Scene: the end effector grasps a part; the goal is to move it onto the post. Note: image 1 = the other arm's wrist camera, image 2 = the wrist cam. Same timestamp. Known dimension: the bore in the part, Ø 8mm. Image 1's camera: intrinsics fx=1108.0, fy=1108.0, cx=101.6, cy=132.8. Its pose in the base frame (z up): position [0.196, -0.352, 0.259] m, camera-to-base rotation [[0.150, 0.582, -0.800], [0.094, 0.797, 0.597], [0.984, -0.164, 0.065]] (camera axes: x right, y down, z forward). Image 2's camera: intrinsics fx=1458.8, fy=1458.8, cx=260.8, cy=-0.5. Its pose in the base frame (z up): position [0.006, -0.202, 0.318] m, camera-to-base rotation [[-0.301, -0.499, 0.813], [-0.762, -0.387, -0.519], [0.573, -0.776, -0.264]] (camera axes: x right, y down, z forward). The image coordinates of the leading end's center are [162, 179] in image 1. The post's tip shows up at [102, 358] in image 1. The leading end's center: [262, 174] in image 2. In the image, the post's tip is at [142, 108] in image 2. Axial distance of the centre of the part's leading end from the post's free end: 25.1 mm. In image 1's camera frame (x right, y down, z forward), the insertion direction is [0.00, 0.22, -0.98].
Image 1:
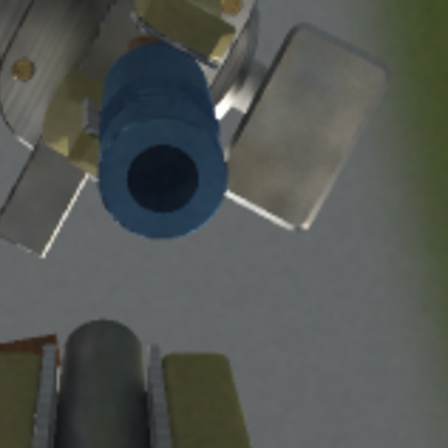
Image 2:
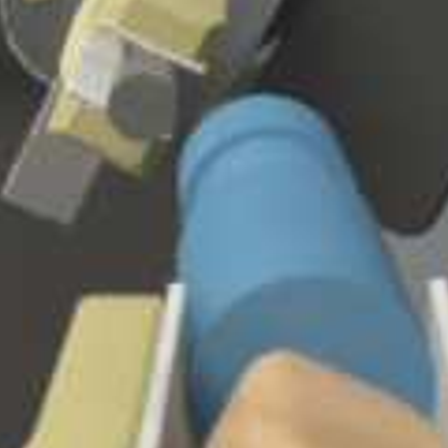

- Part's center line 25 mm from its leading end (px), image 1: [158, 122]
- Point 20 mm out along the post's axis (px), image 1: [103, 280]
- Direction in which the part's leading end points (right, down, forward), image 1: [-0.03, 0.26, -0.96]
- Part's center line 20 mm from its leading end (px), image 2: [282, 263]
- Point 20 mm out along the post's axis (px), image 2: [129, 171]
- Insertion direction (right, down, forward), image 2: [-0.02, -0.22, 0.98]
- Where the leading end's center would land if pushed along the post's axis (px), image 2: [256, 94]
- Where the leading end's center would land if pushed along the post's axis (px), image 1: [176, 253]

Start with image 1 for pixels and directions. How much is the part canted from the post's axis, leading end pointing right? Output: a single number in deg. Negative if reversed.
-2

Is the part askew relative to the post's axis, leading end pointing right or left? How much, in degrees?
2 degrees left

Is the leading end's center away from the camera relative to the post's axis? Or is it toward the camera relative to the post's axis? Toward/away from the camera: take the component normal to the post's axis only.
Toward

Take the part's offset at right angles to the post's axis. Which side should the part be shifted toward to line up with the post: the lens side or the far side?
the far side

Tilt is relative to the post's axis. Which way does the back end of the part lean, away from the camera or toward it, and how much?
Toward the camera, 2 degrees.

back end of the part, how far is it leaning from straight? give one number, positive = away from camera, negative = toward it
-2°
